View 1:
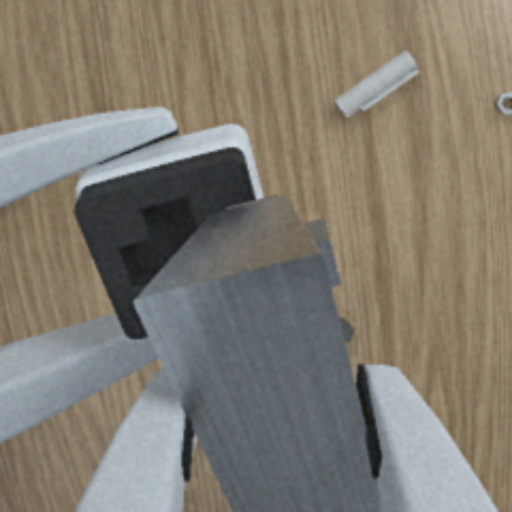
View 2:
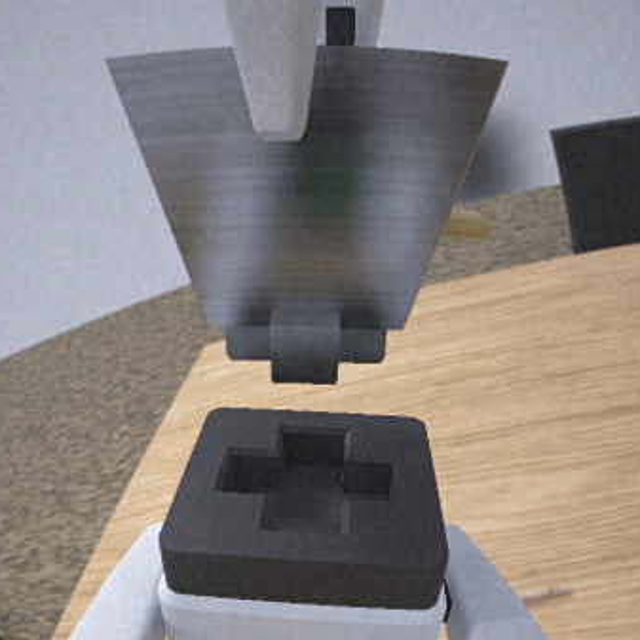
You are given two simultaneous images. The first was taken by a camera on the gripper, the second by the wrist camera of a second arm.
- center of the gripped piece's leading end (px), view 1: [268, 253]
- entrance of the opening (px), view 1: [180, 256]
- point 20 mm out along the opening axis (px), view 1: [177, 300]
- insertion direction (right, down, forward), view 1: [-0.06, -0.58, 0.81]
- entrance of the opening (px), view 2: [310, 472]
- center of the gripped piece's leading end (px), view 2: [306, 349]
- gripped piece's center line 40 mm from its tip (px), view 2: [307, 137]
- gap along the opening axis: 13 mm
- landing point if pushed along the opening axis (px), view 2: [305, 409]
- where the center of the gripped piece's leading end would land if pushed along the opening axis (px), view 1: [264, 227]
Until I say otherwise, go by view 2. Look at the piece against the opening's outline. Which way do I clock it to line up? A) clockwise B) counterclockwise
A
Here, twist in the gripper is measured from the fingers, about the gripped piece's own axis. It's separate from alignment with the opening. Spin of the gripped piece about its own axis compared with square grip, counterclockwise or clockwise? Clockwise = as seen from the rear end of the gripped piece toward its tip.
counterclockwise
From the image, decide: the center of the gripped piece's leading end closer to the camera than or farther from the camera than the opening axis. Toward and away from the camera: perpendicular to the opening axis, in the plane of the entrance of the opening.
farther
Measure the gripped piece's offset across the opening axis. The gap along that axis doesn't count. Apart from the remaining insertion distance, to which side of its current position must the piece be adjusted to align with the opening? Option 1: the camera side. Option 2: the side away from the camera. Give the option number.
1
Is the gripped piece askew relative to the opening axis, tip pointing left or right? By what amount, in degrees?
0 degrees
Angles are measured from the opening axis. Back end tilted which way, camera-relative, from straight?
Toward the camera.
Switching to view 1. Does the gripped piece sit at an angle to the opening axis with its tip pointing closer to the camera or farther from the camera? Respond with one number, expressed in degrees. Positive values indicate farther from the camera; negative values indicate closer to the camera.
0
